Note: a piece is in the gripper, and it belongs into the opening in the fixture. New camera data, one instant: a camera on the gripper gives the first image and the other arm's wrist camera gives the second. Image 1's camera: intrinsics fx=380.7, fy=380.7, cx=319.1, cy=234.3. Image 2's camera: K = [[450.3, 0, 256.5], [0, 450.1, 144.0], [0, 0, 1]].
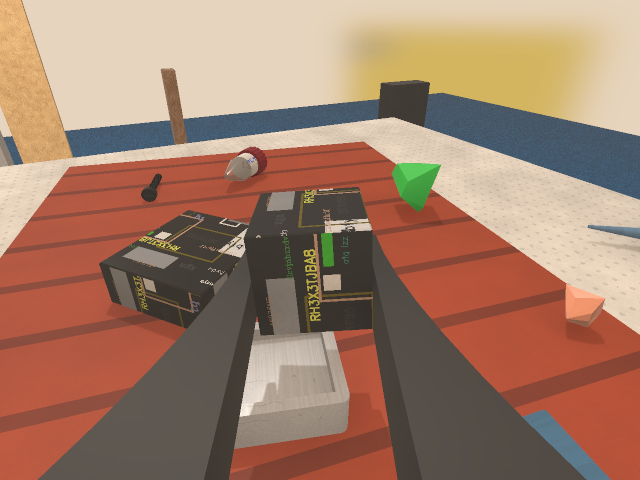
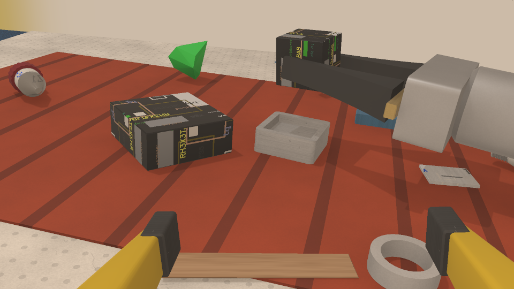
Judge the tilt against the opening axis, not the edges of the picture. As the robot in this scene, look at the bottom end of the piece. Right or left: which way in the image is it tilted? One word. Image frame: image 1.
right

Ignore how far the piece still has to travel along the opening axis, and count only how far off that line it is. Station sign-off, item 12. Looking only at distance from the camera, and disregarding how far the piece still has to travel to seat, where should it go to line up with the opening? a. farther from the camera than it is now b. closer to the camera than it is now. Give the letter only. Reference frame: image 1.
a

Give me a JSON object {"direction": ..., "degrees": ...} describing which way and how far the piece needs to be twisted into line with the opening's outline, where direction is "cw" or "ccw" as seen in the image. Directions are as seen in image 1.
{"direction": "ccw", "degrees": 8}

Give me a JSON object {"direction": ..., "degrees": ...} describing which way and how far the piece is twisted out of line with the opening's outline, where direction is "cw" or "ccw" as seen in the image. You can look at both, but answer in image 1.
{"direction": "cw", "degrees": 8}

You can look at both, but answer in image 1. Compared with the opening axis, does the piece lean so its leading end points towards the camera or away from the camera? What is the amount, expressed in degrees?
towards, 4°

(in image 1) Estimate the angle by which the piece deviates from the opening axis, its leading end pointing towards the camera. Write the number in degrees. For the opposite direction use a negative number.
4

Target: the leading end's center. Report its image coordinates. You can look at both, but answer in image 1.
(316, 299)

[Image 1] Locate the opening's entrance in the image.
(282, 359)

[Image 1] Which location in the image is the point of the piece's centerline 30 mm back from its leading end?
(309, 217)

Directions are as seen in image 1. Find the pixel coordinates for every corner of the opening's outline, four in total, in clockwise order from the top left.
(237, 331), (320, 322), (335, 391), (233, 405)

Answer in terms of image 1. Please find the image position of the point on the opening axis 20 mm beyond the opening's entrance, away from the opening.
(279, 318)

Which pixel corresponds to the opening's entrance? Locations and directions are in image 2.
(294, 125)

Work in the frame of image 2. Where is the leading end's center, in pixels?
(308, 81)

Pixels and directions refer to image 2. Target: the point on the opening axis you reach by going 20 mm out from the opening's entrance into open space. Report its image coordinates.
(297, 98)

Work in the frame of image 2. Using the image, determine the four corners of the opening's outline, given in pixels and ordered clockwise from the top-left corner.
(263, 127), (279, 113), (323, 122), (310, 138)

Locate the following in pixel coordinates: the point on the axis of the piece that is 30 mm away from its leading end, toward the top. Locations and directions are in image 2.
(309, 39)

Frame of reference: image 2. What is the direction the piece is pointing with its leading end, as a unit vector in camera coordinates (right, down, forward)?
[0.02, 0.90, 0.43]

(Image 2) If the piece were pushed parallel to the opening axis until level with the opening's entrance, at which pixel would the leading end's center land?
(303, 120)

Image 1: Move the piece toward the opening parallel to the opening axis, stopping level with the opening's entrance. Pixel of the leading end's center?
(316, 361)

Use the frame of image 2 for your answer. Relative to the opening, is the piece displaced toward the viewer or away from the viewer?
Away from the viewer

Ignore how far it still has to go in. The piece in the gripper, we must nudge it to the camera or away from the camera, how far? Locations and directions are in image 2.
To the camera, 11.4 mm.
